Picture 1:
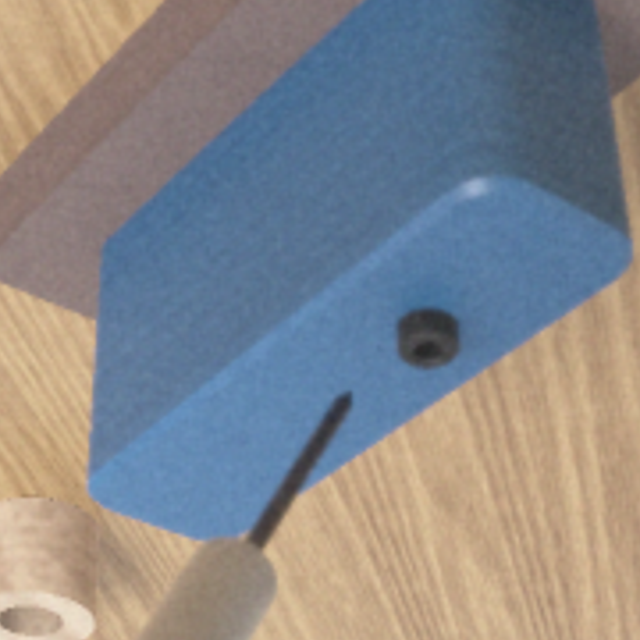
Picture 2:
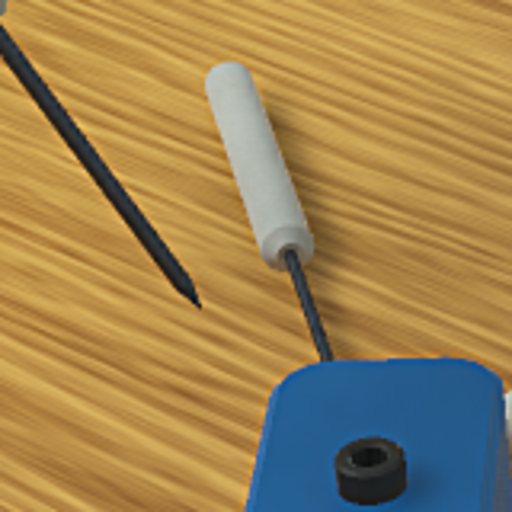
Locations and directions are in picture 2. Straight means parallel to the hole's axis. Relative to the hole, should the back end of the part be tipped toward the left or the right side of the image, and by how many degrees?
Toward the right side, 29 degrees
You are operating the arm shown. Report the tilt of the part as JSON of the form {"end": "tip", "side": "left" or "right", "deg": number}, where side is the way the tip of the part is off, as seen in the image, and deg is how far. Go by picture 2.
{"end": "tip", "side": "right", "deg": 29}
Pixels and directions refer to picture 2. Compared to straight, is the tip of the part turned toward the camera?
Yes
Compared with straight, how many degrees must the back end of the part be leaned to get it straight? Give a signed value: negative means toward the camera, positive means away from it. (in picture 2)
-19°
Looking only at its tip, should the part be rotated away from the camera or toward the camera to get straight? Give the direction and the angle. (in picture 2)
Away from the camera, 19°
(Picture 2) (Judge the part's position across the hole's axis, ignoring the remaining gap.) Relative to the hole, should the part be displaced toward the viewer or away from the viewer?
Toward the viewer
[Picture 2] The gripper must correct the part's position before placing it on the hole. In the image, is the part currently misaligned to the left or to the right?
To the left
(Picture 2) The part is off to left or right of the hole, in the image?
Left
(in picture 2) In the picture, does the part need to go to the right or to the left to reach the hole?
It needs to go to the right.
